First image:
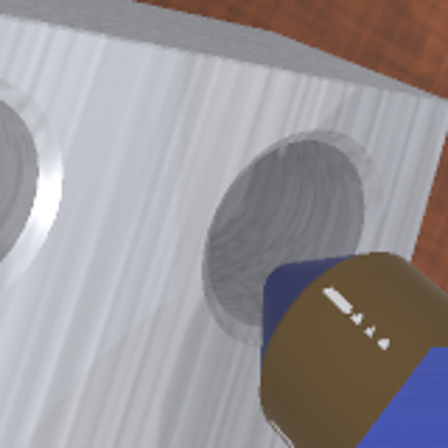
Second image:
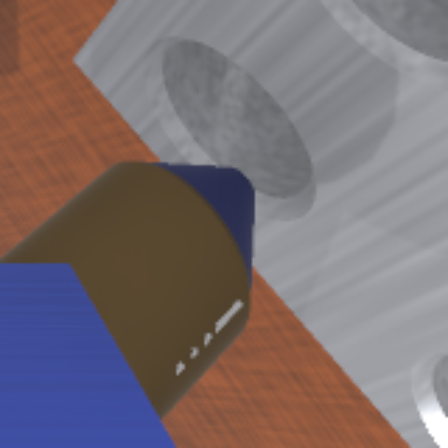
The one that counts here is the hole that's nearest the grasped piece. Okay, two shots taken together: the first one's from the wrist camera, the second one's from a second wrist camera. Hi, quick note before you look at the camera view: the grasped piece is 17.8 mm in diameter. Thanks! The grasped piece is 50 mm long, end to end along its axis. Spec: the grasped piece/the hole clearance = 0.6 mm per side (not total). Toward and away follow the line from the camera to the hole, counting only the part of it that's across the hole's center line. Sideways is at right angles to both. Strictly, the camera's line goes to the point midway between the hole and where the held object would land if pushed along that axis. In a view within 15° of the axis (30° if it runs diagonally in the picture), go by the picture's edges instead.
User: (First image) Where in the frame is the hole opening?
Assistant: (298, 237)
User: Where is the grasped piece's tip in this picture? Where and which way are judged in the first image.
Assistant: (281, 283)
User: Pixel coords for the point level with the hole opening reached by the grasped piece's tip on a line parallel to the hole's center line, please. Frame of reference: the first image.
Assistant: (254, 265)
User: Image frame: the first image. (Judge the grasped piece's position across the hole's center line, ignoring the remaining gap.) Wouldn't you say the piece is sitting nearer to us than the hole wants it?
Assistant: Yes
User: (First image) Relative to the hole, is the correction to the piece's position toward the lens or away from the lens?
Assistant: Away from the lens
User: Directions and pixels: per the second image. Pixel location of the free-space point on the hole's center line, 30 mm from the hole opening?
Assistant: (15, 348)
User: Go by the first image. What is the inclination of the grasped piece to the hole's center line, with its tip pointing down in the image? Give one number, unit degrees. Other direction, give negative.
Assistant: -8
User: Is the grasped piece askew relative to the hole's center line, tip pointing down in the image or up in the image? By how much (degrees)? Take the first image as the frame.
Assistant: up, 8°
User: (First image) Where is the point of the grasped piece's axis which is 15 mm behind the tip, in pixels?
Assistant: (373, 371)
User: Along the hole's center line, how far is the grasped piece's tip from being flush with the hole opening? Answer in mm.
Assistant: 4.9 mm
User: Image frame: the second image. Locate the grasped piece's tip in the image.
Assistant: (237, 186)
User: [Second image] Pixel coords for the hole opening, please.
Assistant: (225, 128)
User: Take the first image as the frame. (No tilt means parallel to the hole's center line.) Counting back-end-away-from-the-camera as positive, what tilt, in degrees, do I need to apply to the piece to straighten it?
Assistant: -7 degrees
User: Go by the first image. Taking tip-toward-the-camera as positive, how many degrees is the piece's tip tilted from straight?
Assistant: 7 degrees
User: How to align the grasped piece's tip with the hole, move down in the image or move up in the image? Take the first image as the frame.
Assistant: up
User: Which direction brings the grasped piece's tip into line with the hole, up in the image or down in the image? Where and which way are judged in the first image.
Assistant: up
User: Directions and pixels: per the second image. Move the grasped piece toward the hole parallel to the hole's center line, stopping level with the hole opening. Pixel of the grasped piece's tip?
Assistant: (267, 153)
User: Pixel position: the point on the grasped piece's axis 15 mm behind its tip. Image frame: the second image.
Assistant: (138, 280)
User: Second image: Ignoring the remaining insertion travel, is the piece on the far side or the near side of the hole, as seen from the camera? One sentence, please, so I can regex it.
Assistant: It is on the near side.
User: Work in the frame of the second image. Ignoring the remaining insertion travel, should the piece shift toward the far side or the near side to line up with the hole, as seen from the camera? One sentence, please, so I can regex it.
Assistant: It should shift toward the far side.
